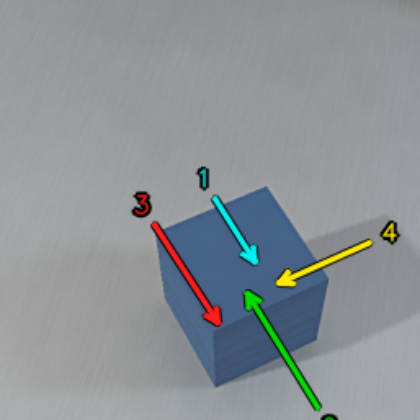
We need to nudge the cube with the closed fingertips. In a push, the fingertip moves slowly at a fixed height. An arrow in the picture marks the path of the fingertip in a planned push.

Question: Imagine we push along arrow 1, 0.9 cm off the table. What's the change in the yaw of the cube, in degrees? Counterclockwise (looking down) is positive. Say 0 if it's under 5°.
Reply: -21
